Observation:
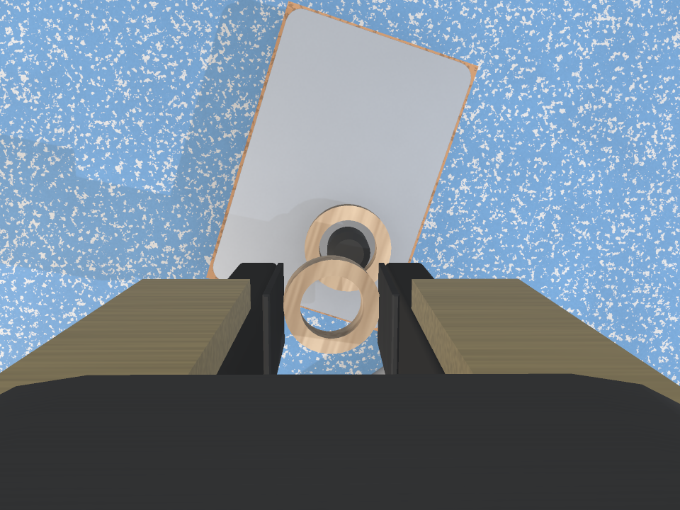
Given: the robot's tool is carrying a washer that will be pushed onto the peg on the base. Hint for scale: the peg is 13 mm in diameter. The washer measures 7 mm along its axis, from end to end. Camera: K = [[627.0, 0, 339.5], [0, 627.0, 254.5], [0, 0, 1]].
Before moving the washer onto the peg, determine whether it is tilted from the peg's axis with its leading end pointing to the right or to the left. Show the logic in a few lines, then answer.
Leading end at [330, 301]
10 mm back along its center line: [333, 310]
If it were straight, that would be at [330, 309]
The difference has a component of 3.8 px to the right
At about 3.65 px/mm, that's 3.8 / 3.65 = 1.0 mm
Its tail end leans asin(1.0 / 10) = 6° that way, so its leading end points to the left
Answer: Left
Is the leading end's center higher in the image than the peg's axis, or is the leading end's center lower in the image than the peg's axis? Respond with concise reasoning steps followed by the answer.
Leading end at [330, 301], peg at [348, 254]
Gap along the axis ≈ 6.0 mm
Pushed straight on, it lands at [330, 296]
Its miss has a component of 42.1 px toward the bottom of the picture
Scale that way ≈ 3.3 px/mm
Offset = 42.1 / 3.3 = 12.8 mm
Answer: Lower
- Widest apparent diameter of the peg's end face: 30 px
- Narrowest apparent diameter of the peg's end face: 30 px
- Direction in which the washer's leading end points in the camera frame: [-0.12, -0.18, 0.98]
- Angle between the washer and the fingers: 6°
